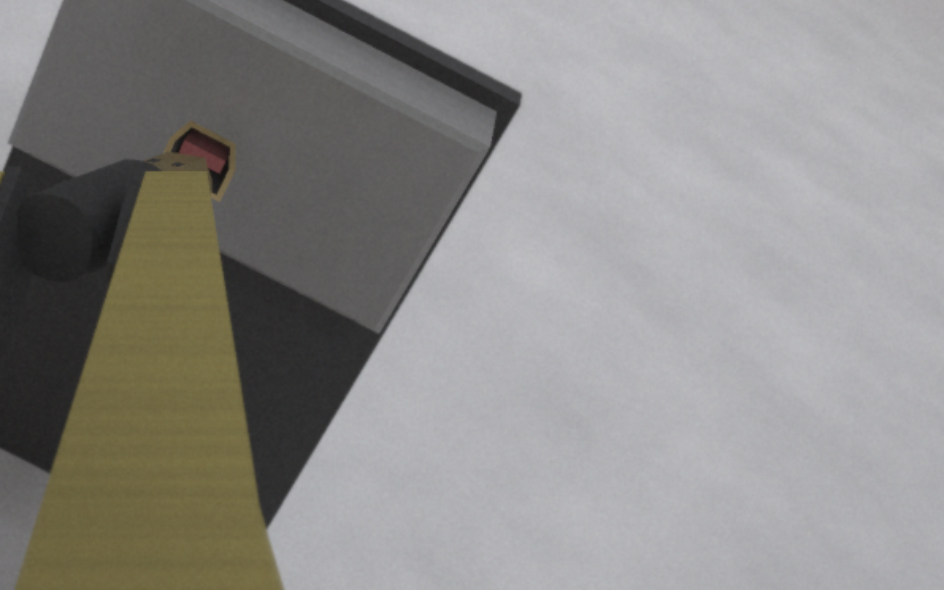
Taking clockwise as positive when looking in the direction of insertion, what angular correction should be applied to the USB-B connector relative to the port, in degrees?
25.0°
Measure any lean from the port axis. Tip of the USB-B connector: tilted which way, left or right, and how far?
11.2° to the right
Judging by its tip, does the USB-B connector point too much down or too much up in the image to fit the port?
down
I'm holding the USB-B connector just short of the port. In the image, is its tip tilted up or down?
Down
